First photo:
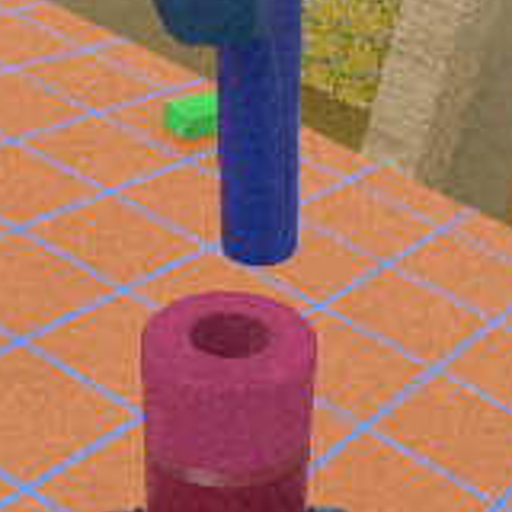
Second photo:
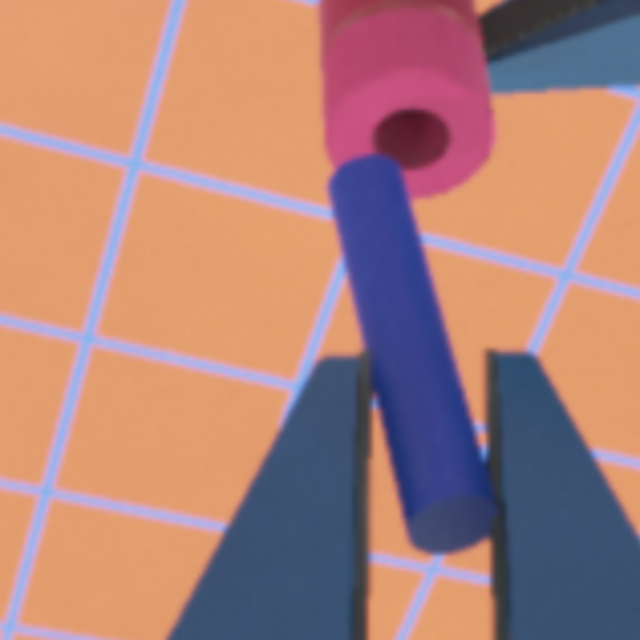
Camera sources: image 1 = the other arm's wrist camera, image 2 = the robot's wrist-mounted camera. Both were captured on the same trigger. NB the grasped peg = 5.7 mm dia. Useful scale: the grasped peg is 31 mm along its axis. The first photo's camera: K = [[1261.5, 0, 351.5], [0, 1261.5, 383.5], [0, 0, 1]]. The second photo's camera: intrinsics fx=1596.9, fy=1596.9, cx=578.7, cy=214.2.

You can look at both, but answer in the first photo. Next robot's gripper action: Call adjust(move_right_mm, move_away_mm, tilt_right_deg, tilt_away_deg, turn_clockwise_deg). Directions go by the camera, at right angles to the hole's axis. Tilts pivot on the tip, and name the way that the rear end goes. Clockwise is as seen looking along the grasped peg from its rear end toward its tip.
adjust(-2.0, -3.3, 2, 7, 0)
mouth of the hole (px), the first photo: (229, 334)
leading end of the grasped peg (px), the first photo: (259, 243)
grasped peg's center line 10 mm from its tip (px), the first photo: (258, 126)
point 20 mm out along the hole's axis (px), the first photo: (235, 82)
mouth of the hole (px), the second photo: (411, 139)
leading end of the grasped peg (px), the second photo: (365, 184)
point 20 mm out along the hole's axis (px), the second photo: (430, 327)
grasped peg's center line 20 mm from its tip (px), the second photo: (417, 384)
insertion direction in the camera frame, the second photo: [-0.14, -0.67, 0.72]
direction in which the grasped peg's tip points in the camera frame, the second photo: [-0.26, -0.66, 0.70]
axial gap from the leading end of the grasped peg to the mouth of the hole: 6 mm
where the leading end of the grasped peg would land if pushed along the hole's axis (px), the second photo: (362, 131)
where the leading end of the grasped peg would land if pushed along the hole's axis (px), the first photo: (256, 311)

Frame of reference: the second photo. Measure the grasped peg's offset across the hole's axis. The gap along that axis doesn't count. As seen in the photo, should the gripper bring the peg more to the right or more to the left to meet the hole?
It should bring it more to the right.

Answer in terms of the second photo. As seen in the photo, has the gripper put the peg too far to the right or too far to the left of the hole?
It has put it too far to the left.
